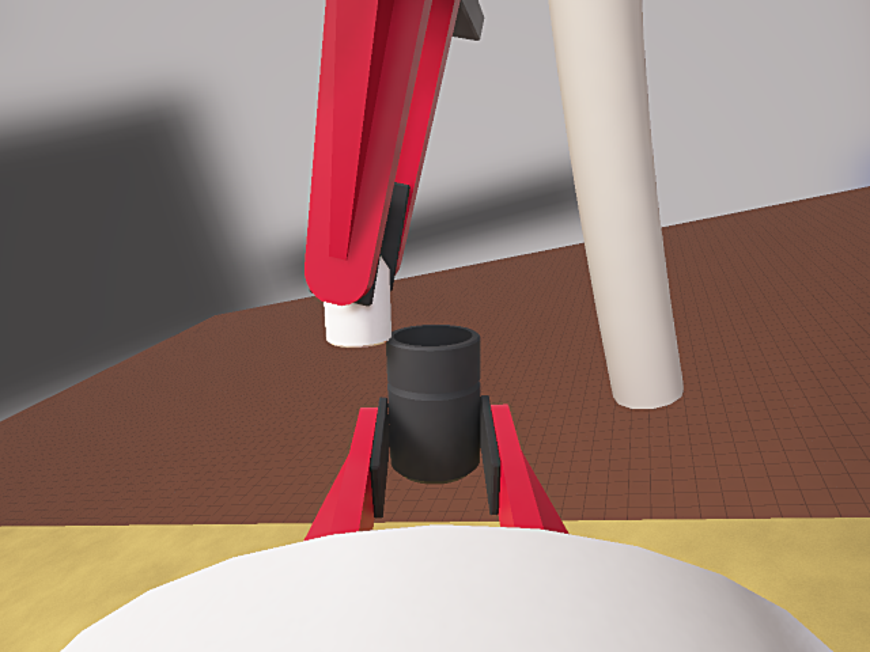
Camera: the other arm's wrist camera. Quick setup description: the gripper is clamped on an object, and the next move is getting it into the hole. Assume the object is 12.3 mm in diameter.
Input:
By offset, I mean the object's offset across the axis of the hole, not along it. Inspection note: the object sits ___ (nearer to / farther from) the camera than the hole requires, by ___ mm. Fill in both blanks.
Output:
Nearer to, 1.5 mm
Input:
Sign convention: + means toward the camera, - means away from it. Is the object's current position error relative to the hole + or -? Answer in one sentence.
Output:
The error is +.
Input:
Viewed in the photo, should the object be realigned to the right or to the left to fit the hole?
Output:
Right
